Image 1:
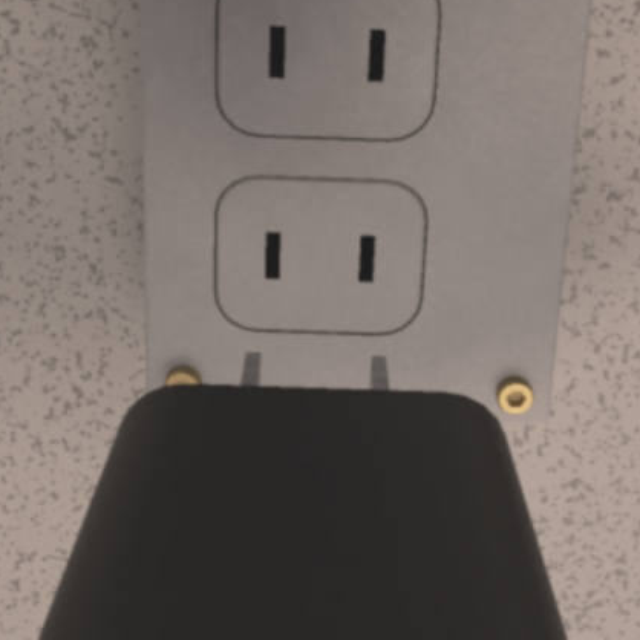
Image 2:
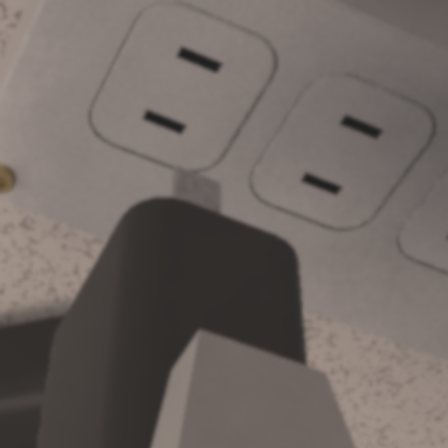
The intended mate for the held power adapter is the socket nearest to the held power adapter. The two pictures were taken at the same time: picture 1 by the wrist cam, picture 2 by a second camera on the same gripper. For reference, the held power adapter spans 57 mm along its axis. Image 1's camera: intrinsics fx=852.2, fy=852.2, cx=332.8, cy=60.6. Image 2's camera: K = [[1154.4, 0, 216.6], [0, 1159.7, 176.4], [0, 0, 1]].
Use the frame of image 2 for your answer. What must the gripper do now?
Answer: It's lined up and straight, so guide it straight in.
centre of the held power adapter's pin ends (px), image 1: (315, 379)
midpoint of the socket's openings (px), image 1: (319, 257)
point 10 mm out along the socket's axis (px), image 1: (318, 293)
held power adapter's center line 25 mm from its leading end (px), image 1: (308, 577)
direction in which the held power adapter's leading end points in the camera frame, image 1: [0.00, -0.22, 0.97]
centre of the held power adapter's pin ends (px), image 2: (176, 210)
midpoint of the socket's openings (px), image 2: (181, 91)
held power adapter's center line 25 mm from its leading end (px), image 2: (170, 348)
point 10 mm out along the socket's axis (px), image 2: (179, 130)
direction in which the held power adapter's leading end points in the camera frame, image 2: [0.00, -0.62, 0.78]
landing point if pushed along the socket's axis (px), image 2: (181, 91)
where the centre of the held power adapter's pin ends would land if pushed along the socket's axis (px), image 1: (319, 257)
